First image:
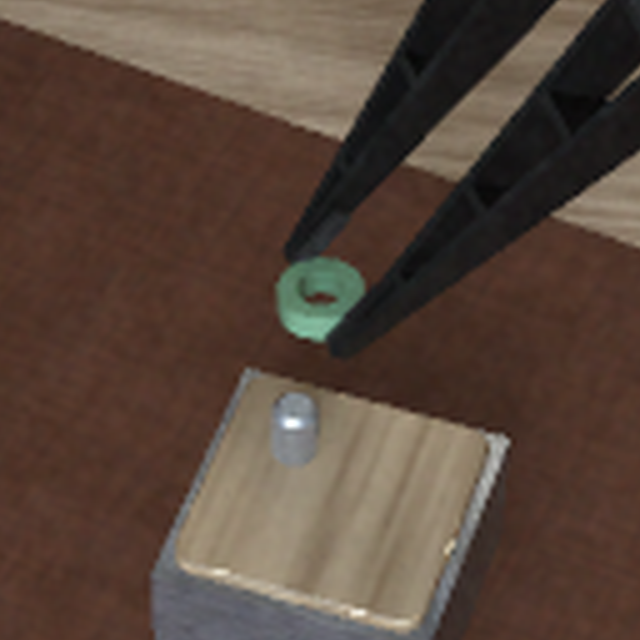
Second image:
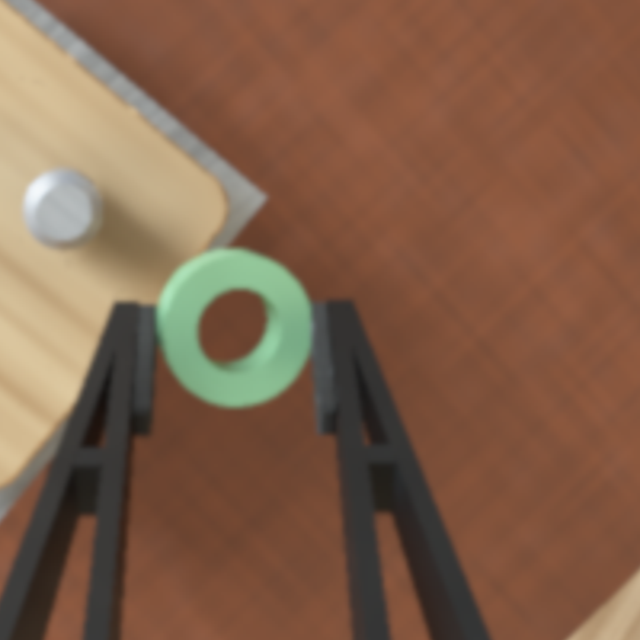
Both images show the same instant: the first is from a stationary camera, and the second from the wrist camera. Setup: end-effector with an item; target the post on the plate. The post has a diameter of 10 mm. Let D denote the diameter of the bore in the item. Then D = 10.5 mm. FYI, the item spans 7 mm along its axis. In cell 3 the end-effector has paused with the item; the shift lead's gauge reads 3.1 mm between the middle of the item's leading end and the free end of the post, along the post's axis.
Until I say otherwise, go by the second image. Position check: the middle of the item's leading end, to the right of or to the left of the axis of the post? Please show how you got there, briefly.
Leading end at (227, 321), post at (63, 212)
Gap along the axis ≈ 3.1 mm
Pushed straight on, it lands at (224, 317)
Its miss has a component of 161.0 px right
Scale that way ≈ 7.87 px/mm
Offset = 161.0 / 7.87 = 20.5 mm
Answer: Right

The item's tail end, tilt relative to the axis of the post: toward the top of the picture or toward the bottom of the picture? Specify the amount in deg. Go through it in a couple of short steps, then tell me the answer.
Leading end at (227, 321)
10 mm back along its center line: (245, 335)
If it were straight, that would be at (238, 335)
The difference has a component of 0.1 px toward the top of the picture
At about 8.4 px/mm, that's 0.1 / 8.4 = 0.0 mm
Its tail end leans asin(0.0 / 10) = 0° that way
Answer: 0 degrees

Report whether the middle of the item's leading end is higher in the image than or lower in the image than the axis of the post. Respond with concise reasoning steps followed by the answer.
Leading end at (227, 321), post at (63, 212)
Gap along the axis ≈ 3.1 mm
Pushed straight on, it lands at (224, 317)
Its miss has a component of 108.0 px toward the bottom of the picture
Scale that way ≈ 7.82 px/mm
Offset = 108.0 / 7.82 = 13.8 mm
Answer: Lower
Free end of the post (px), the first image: (295, 405)
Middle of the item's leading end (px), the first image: (321, 310)
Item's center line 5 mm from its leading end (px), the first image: (320, 293)
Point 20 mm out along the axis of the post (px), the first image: (296, 343)
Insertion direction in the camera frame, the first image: [0.02, 0.62, 0.78]
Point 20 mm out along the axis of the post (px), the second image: (62, 226)
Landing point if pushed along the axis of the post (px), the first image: (321, 319)

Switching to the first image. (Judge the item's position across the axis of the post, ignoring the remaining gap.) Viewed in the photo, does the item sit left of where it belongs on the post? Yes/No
No
